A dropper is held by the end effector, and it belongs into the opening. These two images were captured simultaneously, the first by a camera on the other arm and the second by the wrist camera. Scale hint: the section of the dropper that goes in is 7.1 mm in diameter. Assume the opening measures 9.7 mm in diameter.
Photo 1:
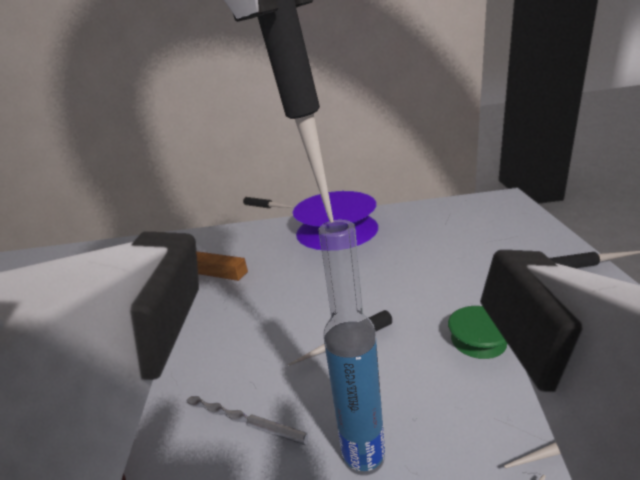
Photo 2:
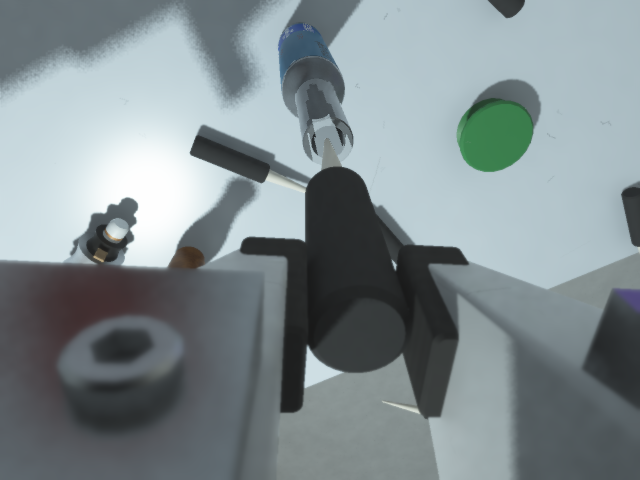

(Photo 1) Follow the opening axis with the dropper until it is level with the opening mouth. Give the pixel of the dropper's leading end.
(332, 227)

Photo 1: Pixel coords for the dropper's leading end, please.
(331, 221)

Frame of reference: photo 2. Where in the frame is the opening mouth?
(328, 142)

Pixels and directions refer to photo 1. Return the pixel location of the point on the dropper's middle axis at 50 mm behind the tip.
(297, 91)

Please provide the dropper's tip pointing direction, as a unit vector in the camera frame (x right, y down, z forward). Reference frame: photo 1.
[0.24, 0.85, 0.47]

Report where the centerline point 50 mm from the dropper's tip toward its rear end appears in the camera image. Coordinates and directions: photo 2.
(338, 209)

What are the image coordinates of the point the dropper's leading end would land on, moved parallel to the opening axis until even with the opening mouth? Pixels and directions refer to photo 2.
(326, 137)

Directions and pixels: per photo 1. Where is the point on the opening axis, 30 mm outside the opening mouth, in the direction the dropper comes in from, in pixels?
(327, 153)

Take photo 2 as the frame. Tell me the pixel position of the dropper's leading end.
(327, 140)

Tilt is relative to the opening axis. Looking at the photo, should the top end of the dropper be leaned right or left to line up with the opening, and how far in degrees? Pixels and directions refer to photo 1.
Right, 7°

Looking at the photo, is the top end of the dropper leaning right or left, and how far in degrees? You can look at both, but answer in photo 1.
Left, 7°

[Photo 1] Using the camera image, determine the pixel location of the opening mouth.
(336, 227)
